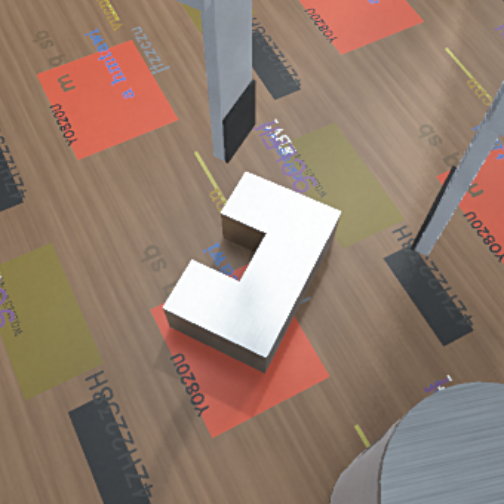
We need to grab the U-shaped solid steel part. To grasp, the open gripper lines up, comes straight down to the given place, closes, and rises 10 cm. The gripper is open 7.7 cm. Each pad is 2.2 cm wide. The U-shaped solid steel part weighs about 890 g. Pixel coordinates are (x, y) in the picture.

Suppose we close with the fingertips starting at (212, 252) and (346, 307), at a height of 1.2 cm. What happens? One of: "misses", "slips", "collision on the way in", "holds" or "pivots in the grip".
holds
